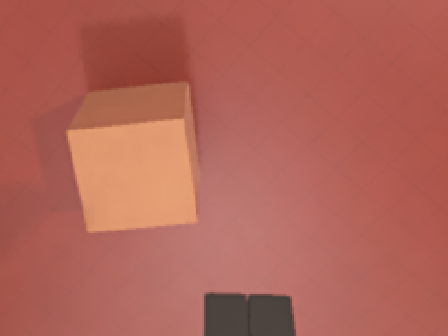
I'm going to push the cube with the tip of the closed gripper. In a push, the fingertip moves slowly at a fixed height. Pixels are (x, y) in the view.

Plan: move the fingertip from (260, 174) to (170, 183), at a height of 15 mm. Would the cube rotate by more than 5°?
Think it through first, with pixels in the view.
In the view, it goes mostly left.
The center of mass is at (140, 153). Projected to the push's height, it's at (142, 145).
The push's line passes below the center of mass.
Pushing left, below the center of mass, turns it clockwise.
Answer: Yes
